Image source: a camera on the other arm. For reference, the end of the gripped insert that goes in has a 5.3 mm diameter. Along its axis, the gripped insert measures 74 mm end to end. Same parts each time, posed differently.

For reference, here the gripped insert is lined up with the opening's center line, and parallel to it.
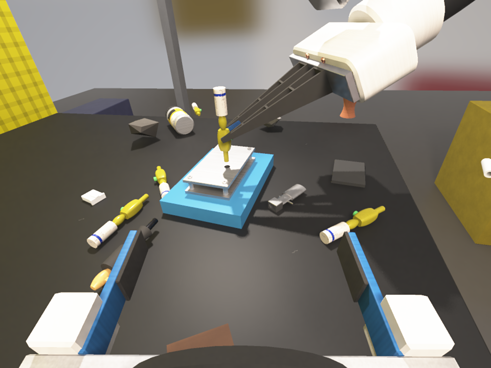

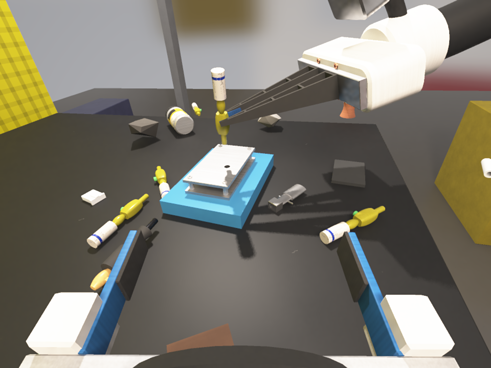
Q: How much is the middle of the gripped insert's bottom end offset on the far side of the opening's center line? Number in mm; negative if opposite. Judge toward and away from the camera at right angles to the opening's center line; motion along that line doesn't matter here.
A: +4.6
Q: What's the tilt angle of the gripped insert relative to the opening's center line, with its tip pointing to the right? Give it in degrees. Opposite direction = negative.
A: -1
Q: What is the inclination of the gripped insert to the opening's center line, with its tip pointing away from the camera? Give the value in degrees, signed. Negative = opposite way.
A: +13
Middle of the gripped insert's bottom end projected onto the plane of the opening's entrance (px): (226, 164)
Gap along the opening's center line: 24.9 mm

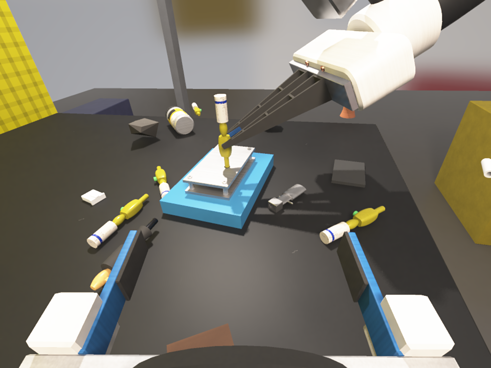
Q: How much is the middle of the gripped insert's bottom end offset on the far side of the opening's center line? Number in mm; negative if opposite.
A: -0.2
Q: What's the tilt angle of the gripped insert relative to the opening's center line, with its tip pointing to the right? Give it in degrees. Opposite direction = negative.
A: 0
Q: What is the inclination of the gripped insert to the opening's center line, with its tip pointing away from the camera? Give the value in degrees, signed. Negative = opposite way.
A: 0
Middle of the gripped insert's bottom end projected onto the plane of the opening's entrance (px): (227, 166)
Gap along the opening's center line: 0.2 mm

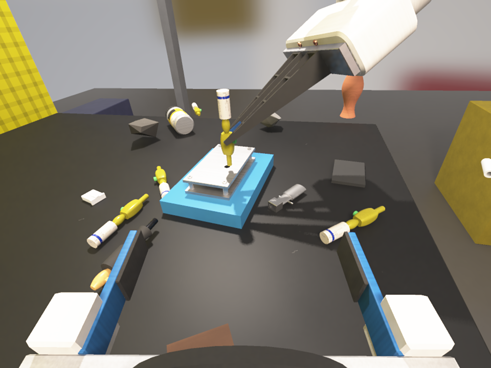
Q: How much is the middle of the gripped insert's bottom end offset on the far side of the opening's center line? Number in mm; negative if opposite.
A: -7.9
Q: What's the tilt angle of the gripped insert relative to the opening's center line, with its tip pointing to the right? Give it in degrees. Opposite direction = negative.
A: 0
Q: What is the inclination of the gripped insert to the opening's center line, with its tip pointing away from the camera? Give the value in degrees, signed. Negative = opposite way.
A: 0
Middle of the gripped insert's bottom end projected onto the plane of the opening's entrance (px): (230, 169)
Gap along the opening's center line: 6.1 mm

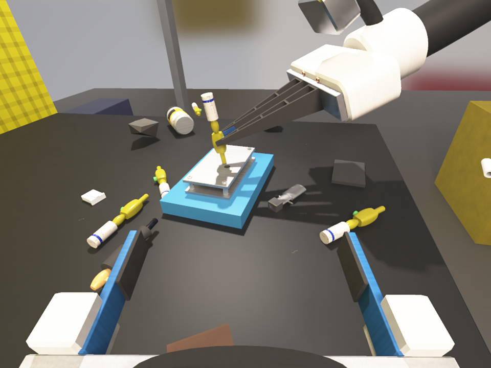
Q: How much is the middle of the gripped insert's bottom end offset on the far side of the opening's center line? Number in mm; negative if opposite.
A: +9.1
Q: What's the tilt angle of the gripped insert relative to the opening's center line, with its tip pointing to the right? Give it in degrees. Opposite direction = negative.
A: +7
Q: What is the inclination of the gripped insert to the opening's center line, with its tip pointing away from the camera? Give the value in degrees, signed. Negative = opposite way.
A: +1
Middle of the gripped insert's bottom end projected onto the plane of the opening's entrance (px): (224, 162)
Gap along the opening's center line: 0.5 mm
